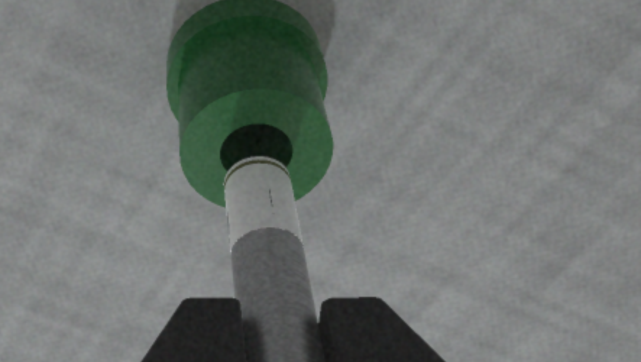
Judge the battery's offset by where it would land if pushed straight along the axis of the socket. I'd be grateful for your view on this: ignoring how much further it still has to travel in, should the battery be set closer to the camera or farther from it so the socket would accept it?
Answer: closer
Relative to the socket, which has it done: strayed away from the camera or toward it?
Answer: away
